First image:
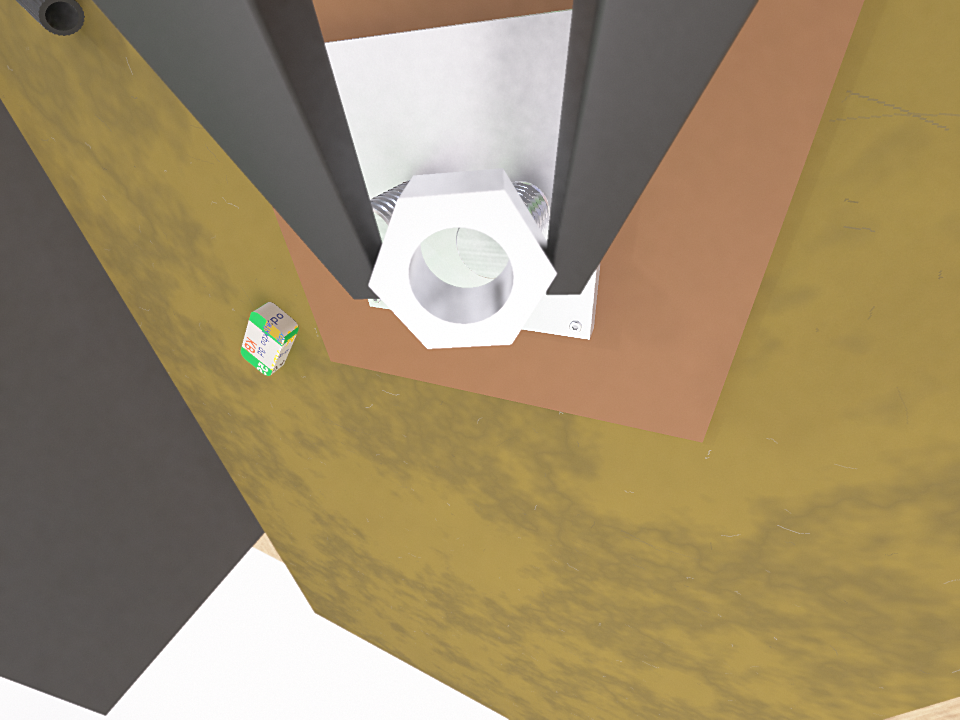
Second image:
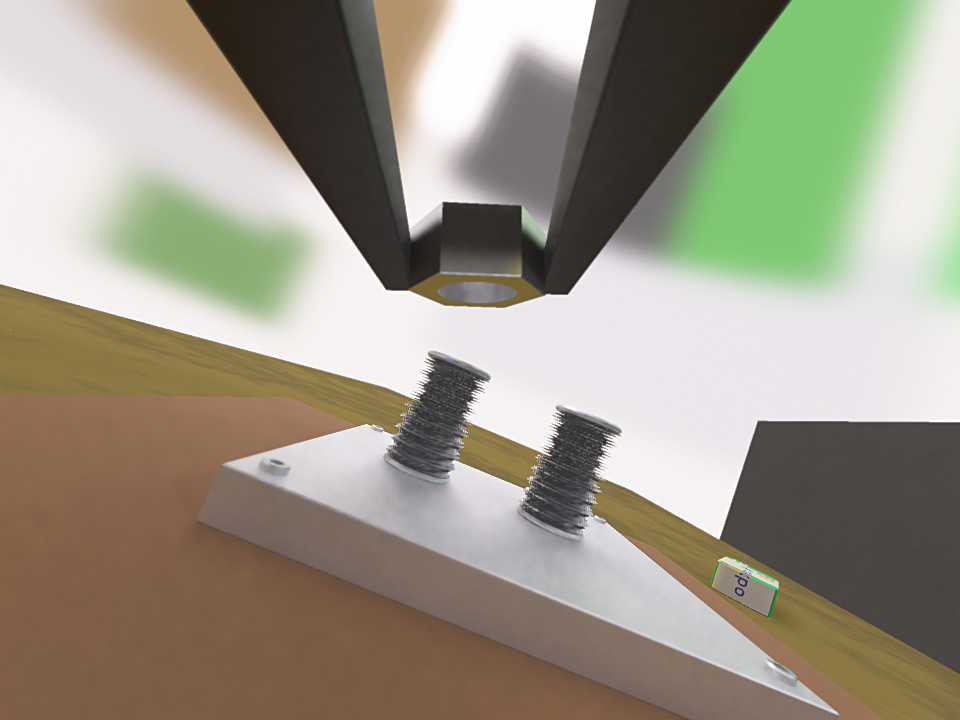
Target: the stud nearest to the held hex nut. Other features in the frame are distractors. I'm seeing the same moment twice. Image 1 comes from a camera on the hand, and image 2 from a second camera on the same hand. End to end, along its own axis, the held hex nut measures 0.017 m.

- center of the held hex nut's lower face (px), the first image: (465, 246)
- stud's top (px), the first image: (486, 247)
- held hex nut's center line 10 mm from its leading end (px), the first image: (463, 264)
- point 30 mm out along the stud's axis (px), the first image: (436, 298)
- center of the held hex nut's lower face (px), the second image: (477, 293)
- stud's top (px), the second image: (460, 363)
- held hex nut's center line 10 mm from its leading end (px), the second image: (478, 257)
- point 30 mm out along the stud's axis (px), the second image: (500, 267)
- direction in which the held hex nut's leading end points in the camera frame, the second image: [-0.02, 0.99, -0.10]
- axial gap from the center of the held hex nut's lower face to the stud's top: 18 mm
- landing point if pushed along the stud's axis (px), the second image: (450, 356)
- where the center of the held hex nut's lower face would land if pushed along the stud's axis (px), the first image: (494, 220)
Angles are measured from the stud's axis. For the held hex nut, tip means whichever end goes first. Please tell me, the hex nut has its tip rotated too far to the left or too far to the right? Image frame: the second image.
Too far to the right.
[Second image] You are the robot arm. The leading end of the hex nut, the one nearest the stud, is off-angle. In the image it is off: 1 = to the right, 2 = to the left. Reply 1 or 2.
1
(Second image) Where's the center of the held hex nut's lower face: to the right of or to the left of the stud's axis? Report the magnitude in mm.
3 mm left
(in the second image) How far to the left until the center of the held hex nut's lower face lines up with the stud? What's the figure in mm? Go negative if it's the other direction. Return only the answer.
-3
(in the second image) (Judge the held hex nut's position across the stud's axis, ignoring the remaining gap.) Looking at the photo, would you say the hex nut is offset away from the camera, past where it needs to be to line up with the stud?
No
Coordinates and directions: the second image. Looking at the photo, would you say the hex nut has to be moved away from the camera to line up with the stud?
Yes
